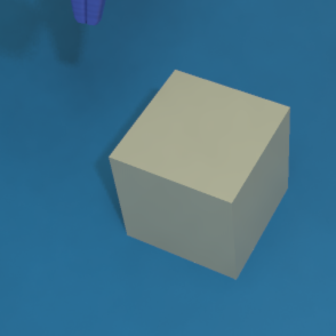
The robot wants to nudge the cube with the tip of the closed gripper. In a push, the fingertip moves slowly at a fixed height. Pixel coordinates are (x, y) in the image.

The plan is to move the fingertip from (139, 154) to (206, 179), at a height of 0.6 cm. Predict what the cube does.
It slides, and turns clockwise by about 30° (seen from above).
